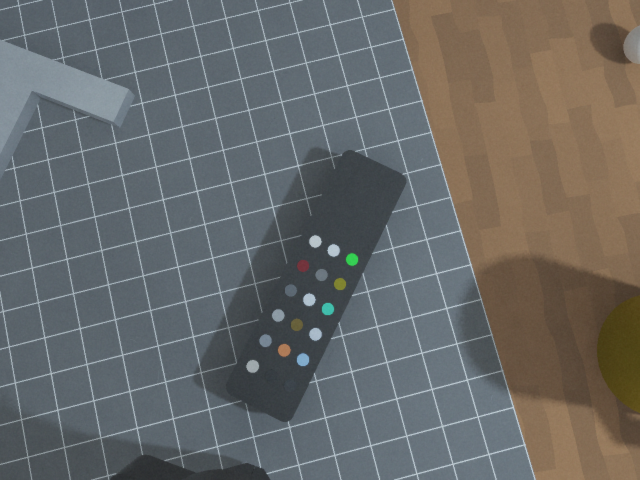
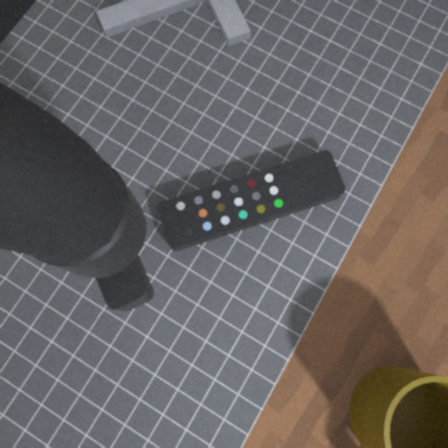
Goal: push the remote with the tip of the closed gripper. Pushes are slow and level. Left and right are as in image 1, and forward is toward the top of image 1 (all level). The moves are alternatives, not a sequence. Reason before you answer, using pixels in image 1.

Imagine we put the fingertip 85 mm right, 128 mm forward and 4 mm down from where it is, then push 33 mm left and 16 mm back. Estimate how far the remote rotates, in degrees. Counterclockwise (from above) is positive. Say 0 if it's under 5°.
Center of mass: (318, 281)
Path: (397, 248) to (342, 274)
Looking along the push, its line passes 2 mm left of the center of mass.
The fingertip meets that side 52° from head-on, so it slides along it, and the force ends up right of the center of mass.
That turns it counterclockwise.
Answer: 9

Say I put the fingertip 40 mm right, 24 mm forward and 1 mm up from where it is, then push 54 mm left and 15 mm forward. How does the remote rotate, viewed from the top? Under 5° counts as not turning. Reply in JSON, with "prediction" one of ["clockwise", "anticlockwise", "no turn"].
Center of mass: (318, 281)
Path: (324, 428) to (230, 401)
Looking along the push, its line passes 80 mm left of the center of mass.
Pushing on the left turns it clockwise.
Answer: {"prediction": "clockwise"}

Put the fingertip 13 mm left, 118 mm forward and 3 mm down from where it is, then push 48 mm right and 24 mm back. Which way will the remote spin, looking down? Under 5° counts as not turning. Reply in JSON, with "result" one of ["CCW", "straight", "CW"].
Center of mass: (318, 281)
Path: (236, 264) to (315, 303)
Looking along the push, its line passes 12 mm right of the center of mass.
Pushing on the right turns it counterclockwise.
Answer: {"result": "CCW"}

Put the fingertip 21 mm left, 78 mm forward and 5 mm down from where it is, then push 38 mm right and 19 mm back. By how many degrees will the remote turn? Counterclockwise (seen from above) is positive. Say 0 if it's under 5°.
Center of mass: (318, 281)
Path: (222, 330) to (284, 362)
Looking along the push, its line passes 52 mm right of the center of mass.
Pushing on the right turns it counterclockwise.
Answer: 20

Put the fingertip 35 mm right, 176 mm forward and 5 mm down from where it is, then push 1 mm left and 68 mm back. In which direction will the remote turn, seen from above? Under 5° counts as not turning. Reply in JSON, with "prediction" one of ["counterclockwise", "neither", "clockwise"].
Center of mass: (318, 281)
Path: (315, 172) to (313, 280)
Looking along the push, its line passes 3 mm right of the center of mass.
The fingertip meets that side 64° from head-on, so it slides along it, and the force ends up left of the center of mass.
That turns it clockwise.
Answer: {"prediction": "clockwise"}
